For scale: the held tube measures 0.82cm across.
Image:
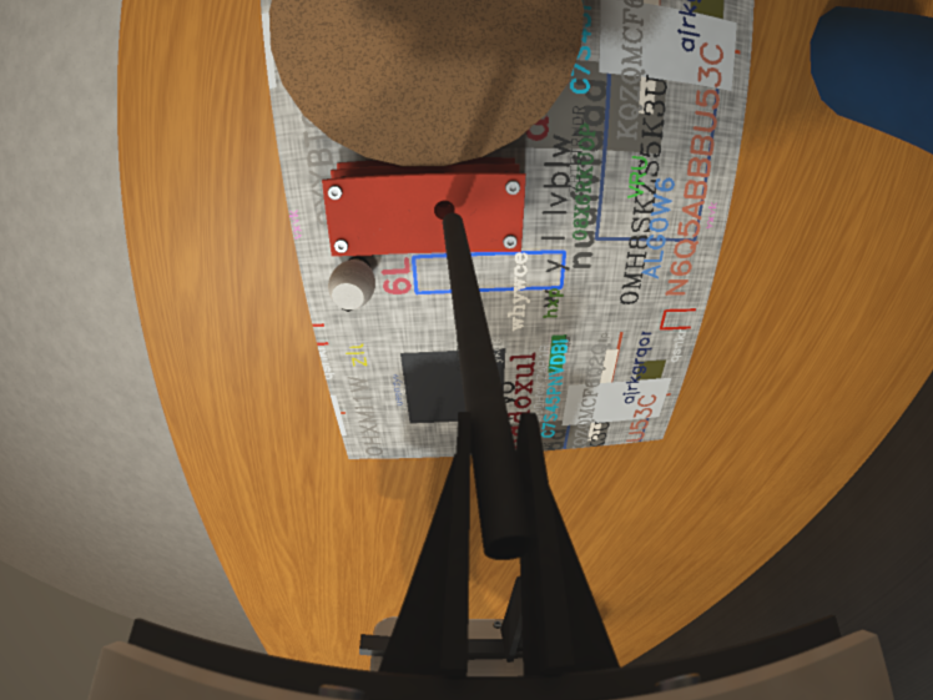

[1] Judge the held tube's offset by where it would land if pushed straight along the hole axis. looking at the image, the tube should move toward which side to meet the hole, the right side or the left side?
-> the left side
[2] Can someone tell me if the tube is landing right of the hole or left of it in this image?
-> It's landing right of it.
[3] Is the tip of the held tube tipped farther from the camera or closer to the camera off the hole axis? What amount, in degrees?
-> 0°
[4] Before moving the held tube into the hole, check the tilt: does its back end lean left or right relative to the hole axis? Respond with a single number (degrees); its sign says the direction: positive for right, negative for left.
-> 2
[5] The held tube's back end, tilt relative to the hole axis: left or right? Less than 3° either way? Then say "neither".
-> neither
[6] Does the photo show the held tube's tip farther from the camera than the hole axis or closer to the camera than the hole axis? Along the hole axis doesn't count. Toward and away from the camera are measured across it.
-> farther
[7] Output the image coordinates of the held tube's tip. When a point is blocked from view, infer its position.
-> [452, 222]
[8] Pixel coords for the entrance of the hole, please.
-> [444, 210]
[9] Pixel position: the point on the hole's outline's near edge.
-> [444, 200]
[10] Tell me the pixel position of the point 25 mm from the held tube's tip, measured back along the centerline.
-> [457, 247]
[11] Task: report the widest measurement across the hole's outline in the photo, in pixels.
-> 21
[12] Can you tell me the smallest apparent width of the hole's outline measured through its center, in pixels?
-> 20
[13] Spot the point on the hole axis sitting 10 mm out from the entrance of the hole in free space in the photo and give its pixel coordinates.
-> [444, 218]
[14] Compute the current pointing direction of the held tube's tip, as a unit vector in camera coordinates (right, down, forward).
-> [-0.08, -0.57, 0.82]
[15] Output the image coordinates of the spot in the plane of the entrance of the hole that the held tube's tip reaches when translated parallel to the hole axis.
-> [452, 211]
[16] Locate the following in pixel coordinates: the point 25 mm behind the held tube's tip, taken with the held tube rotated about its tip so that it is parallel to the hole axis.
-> [454, 247]
